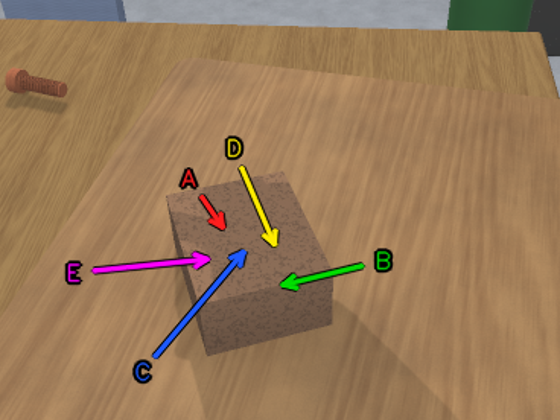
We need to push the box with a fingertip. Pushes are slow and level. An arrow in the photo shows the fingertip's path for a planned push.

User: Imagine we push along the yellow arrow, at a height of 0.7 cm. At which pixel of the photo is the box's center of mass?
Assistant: (247, 258)

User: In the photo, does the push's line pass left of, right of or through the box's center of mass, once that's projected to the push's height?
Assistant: Right of it

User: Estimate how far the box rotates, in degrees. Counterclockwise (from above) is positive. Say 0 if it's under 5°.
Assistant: -23
